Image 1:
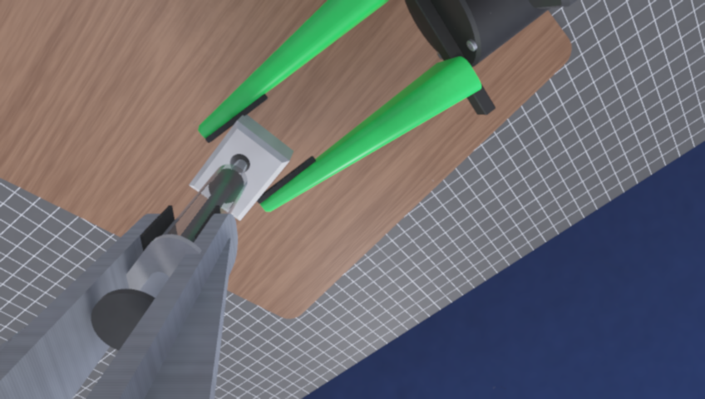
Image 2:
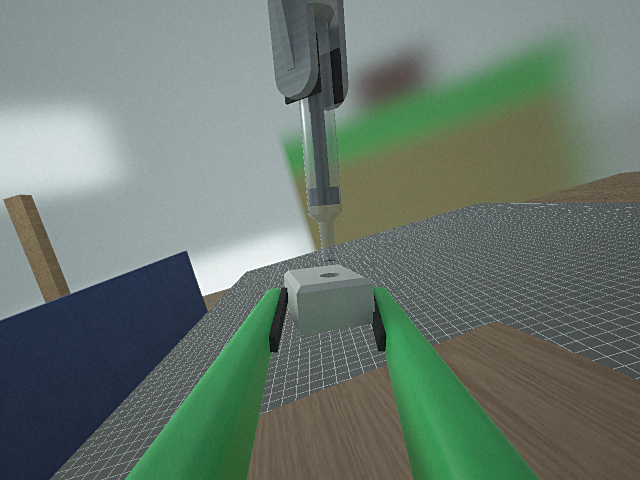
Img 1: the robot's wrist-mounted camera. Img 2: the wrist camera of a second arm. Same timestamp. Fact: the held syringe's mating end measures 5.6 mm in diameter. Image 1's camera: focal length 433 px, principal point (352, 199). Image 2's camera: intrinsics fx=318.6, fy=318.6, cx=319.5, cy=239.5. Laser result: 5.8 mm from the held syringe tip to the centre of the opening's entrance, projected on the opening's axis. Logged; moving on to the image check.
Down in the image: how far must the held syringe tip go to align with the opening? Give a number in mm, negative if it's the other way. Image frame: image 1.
+1

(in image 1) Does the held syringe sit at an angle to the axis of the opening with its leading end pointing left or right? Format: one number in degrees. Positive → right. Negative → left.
-1

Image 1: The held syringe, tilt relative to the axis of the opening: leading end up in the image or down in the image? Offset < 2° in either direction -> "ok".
ok
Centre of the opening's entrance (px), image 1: (240, 163)
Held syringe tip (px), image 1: (241, 164)
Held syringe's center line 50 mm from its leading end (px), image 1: (203, 218)
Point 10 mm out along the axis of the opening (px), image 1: (234, 171)
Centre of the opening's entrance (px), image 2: (330, 275)
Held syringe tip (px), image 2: (329, 260)
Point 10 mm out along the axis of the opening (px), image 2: (328, 248)
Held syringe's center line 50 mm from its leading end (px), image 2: (317, 120)
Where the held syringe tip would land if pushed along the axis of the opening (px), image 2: (330, 276)
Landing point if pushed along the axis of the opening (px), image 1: (244, 160)

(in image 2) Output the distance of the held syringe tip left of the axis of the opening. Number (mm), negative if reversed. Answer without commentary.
0

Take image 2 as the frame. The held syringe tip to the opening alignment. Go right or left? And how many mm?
0 mm
